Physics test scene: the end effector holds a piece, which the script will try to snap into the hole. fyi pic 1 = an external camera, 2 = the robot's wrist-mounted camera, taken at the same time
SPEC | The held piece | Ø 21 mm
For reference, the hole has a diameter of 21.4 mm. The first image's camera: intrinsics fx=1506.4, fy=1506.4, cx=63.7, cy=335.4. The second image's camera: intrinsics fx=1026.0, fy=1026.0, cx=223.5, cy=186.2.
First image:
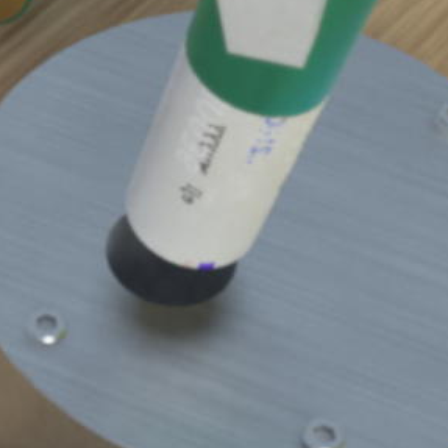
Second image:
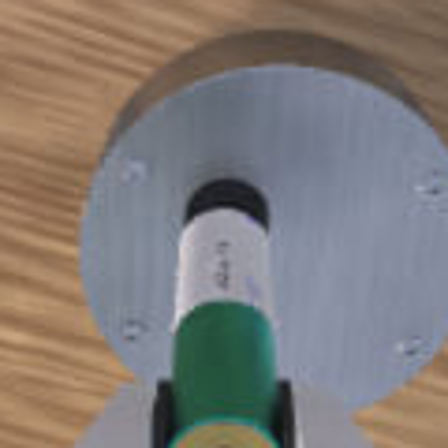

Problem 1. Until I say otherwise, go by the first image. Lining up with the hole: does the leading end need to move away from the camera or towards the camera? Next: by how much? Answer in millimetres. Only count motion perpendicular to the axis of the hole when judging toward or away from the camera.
away, 1.1 mm

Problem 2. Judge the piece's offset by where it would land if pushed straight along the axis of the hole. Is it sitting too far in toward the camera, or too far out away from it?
Too far in toward the camera

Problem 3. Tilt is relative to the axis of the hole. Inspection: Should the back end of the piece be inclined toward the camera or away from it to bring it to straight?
The back end should be inclined 1.5° away from the camera.

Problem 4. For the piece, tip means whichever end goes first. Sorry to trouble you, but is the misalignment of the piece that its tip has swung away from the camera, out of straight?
Yes

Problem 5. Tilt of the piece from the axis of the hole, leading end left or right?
left

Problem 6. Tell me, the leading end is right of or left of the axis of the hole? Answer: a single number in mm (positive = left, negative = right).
-1.9

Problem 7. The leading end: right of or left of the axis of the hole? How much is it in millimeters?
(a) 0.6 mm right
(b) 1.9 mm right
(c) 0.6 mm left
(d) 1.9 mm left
b
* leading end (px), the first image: (191, 213)
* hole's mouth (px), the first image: (171, 253)
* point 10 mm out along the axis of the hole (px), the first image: (179, 213)
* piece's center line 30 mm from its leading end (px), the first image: (248, 84)
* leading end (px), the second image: (224, 246)
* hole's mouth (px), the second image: (227, 218)
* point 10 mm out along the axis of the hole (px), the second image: (227, 235)
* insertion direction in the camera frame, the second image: [0.00, -0.37, 0.93]
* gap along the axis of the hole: 11.9 mm
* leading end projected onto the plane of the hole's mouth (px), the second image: (224, 226)
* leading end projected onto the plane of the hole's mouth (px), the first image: (182, 260)
